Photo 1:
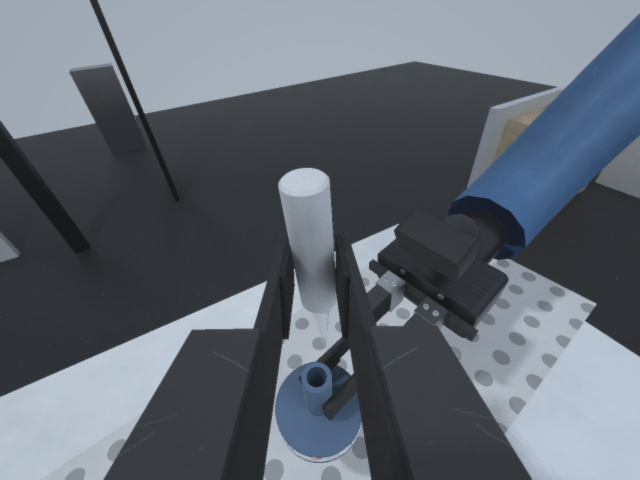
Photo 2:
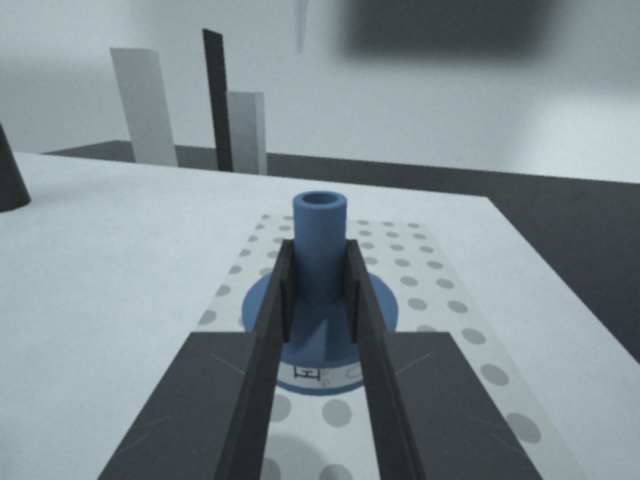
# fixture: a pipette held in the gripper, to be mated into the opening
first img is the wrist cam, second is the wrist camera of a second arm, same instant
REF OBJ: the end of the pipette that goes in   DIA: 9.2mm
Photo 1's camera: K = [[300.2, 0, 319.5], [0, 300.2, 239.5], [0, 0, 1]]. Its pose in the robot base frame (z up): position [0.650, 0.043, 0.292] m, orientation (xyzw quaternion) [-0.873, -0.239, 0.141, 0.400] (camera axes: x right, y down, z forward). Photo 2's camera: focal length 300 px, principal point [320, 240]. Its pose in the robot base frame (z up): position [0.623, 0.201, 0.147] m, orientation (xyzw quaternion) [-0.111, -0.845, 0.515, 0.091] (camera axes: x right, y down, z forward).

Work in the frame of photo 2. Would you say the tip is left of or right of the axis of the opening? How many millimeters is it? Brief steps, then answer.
Tip at [299, 52], opening at [319, 198]
Gap along the axis ≈ 41.2 mm
Pushed straight in, it lands at [303, 201]
Its miss has a component of 16.6 px left
Scale that way ≈ 3.03 px/mm
Offset = 16.6 / 3.03 = 5.5 mm
Answer: 5.5 mm left

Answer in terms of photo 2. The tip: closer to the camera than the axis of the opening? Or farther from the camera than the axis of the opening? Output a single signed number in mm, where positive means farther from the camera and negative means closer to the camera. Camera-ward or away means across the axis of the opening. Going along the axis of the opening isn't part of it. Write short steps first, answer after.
Photo 2: tip at [299, 52], opening at [319, 198]
Photo 1: tip at [324, 344], opening at [316, 376]
Let g be the gap along the axis, d the offset away from photo 2's camera, and s the offset to the right in photo 2
s ≈ -5.5 mm
In photo 2 it looks 38.1 mm out along the axis: 0.95 g + 0.32 d + 0.01 s = 38.1
In photo 1 it looks 5.7 mm across the axis (right is positive): -0.79 d - 0.61 s = 5.7
Solving: g = 41.2 mm, d = -3.0 mm
Answer: -3.0
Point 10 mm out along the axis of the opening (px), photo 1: [315, 369]
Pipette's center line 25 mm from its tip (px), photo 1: [321, 315]
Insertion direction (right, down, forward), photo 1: [0.03, 0.75, 0.67]
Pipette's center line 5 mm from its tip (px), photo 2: [299, 30]
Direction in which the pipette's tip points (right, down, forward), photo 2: [-0.03, 0.91, 0.41]
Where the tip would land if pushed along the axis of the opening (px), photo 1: [326, 379]

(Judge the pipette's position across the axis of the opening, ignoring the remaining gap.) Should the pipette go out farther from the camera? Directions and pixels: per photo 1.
Yes
